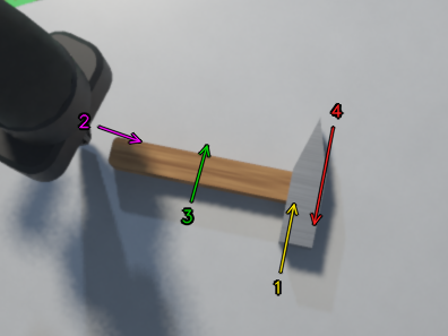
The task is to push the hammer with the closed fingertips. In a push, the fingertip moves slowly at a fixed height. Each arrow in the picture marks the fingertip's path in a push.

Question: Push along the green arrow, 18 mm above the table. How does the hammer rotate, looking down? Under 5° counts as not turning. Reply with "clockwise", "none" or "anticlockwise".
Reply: clockwise
